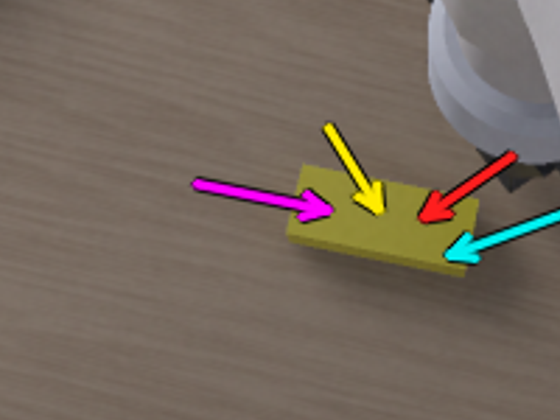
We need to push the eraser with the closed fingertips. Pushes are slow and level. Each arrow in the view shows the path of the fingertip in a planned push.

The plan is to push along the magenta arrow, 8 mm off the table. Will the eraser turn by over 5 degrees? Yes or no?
No
